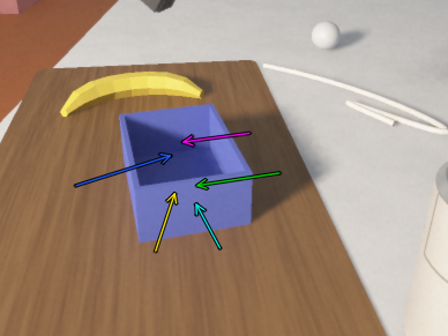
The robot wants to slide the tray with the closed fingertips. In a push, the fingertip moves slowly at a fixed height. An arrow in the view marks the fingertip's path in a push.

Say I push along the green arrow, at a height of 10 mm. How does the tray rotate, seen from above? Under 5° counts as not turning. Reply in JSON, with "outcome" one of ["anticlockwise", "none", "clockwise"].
{"outcome": "clockwise"}
